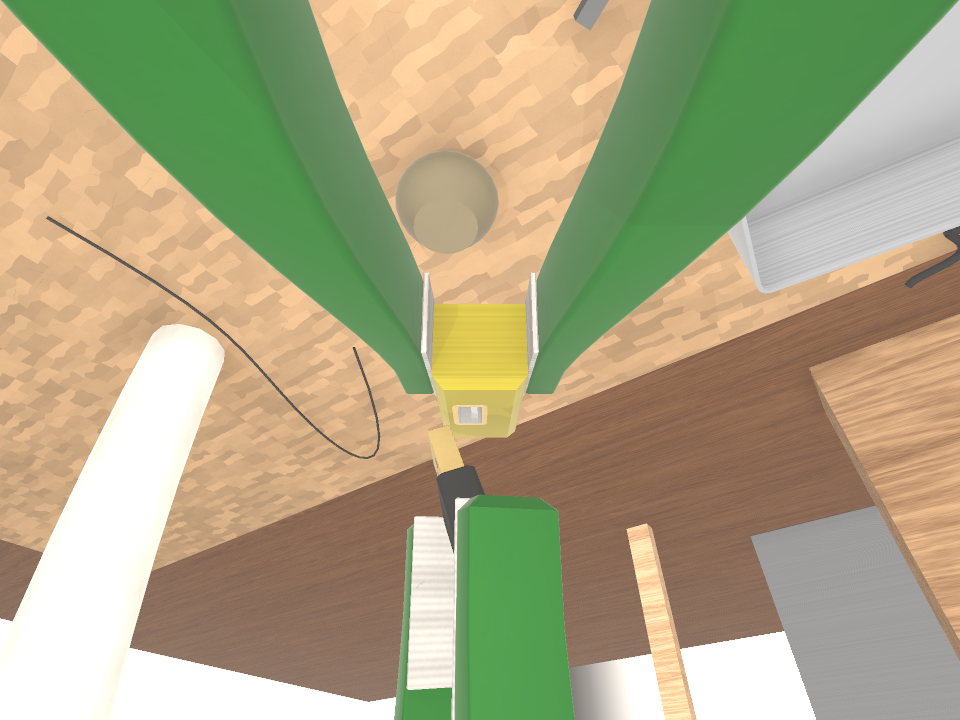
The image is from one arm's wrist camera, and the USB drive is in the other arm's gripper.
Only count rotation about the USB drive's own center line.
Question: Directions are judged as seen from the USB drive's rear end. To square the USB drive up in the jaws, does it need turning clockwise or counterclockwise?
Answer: Clockwise

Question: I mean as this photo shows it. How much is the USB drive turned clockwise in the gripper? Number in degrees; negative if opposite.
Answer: -16
